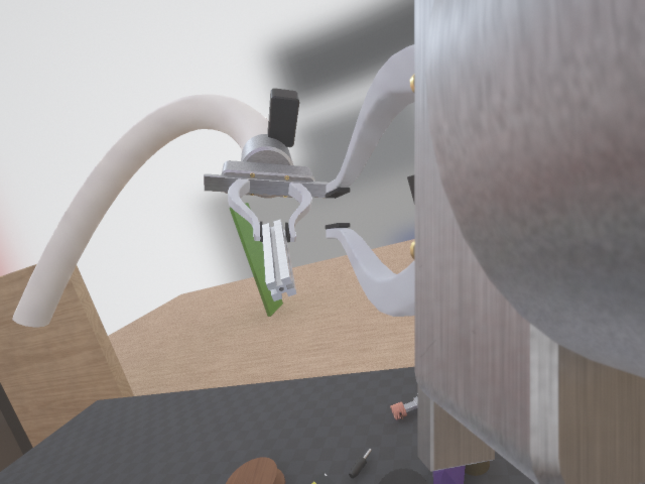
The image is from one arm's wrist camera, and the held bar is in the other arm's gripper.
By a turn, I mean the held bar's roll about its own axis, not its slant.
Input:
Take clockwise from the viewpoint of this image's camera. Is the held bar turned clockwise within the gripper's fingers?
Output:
No

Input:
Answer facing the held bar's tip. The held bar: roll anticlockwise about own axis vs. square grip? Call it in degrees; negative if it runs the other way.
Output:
+23
